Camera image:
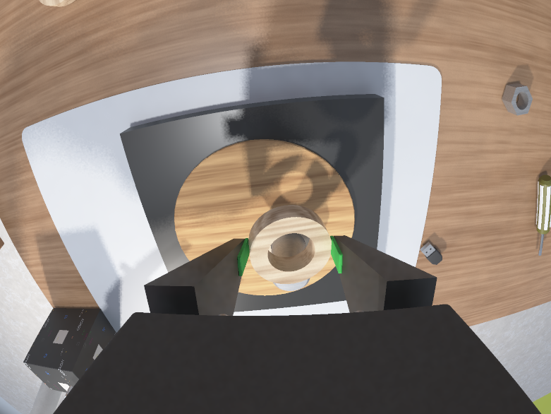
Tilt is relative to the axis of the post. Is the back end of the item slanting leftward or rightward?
It slants rightward.

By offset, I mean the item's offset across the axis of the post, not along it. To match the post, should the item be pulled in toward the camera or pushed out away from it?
Pushed out

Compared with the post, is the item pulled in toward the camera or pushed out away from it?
Pulled in
